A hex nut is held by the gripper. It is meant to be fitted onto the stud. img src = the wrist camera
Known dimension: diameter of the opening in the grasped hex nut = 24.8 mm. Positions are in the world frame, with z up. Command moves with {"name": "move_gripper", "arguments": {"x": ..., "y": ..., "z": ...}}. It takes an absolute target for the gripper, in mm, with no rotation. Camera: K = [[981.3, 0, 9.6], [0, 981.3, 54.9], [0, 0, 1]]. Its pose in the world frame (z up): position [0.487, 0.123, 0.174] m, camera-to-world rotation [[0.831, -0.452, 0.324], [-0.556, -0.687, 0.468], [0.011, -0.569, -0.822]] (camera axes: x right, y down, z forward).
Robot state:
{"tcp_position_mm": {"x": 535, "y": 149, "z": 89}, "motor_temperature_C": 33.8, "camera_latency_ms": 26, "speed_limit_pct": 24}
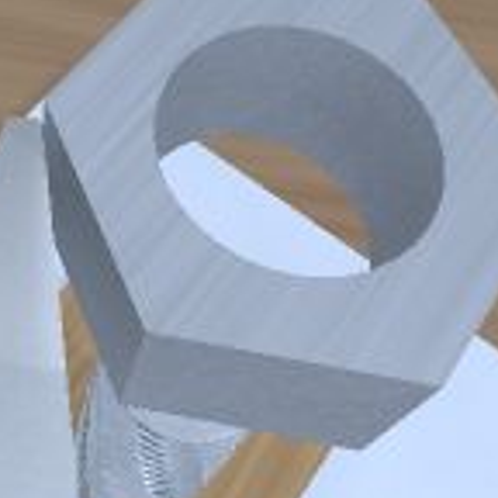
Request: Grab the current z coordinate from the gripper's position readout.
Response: 89
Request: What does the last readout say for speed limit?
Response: 24%
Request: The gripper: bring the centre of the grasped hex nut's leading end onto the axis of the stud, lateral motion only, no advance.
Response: {"name": "move_gripper", "arguments": {"x": 535, "y": 149, "z": 89}}
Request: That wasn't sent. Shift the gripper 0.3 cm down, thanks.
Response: {"name": "move_gripper", "arguments": {"x": 535, "y": 149, "z": 86}}
